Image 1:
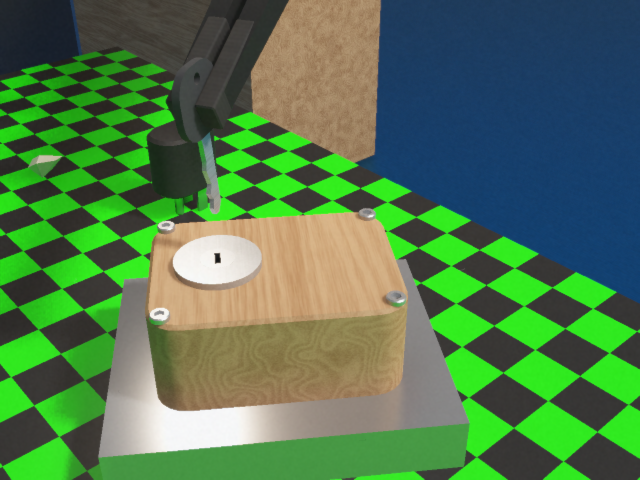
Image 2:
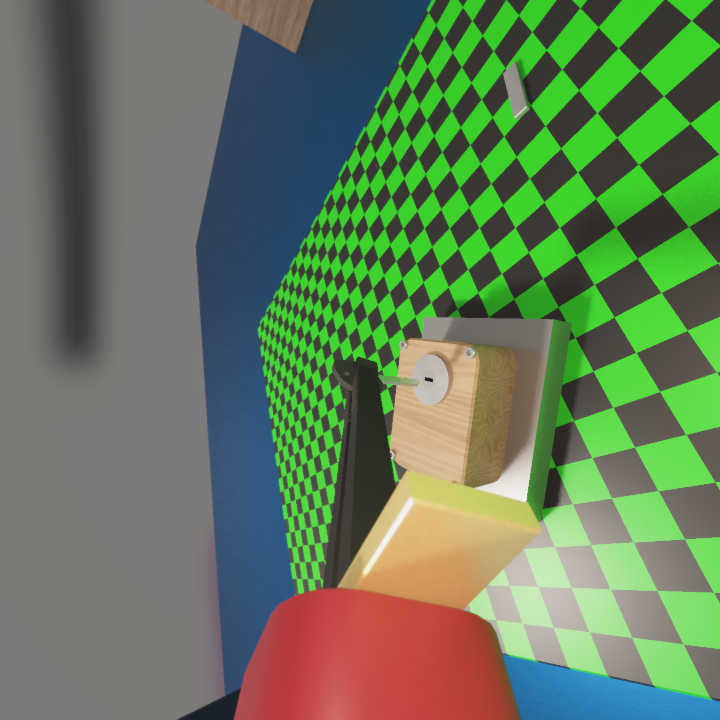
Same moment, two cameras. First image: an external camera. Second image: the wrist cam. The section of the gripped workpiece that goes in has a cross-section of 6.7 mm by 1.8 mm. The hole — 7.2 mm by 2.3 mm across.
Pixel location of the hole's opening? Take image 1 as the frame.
[217, 258]

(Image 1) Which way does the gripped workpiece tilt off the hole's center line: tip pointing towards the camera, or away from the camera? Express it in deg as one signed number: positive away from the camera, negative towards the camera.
0

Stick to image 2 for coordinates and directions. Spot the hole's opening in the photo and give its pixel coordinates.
[428, 379]

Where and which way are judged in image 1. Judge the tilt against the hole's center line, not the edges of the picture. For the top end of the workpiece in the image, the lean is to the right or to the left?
left

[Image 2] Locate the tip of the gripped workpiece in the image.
[418, 382]

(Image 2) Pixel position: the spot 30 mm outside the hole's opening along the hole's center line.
[391, 379]

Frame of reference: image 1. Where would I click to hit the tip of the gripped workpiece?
[215, 212]

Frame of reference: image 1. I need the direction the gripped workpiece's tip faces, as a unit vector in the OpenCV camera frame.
[0.08, 0.83, 0.55]

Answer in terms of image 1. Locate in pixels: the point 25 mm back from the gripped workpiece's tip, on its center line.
[205, 149]

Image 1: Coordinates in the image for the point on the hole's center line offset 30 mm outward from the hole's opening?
[211, 185]

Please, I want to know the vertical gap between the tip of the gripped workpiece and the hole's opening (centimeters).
1.51 cm

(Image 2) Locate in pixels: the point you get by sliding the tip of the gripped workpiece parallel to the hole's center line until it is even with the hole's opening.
[436, 382]

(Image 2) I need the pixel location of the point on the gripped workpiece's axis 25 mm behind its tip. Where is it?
[385, 379]

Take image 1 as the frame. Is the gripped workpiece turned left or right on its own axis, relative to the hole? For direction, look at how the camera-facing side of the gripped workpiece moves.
left

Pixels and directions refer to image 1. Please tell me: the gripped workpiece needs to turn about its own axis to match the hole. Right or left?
right

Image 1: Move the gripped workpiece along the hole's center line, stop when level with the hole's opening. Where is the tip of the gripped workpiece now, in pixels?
[218, 247]

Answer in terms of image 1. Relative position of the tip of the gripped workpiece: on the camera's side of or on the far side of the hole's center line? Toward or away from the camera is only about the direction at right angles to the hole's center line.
far side

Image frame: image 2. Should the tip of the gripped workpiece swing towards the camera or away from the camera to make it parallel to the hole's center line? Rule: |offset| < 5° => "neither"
neither

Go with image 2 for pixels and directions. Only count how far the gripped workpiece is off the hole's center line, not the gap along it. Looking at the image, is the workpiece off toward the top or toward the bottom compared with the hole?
It's off toward the bottom of the image.

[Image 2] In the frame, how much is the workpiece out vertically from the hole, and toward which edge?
1.7 mm, toward the bottom edge

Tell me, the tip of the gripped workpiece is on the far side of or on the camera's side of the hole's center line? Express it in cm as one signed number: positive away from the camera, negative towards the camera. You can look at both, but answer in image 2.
-0.67
